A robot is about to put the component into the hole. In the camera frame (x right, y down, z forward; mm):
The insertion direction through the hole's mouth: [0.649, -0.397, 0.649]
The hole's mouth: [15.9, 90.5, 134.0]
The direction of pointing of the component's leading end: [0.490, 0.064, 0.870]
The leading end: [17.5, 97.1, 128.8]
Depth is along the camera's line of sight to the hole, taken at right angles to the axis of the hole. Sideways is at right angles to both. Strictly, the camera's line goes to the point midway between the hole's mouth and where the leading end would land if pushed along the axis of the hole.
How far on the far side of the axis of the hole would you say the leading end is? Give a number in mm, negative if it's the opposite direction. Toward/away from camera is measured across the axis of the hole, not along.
+1.7

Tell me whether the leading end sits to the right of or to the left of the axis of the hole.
right

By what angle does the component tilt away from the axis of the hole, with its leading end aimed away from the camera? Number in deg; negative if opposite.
+31
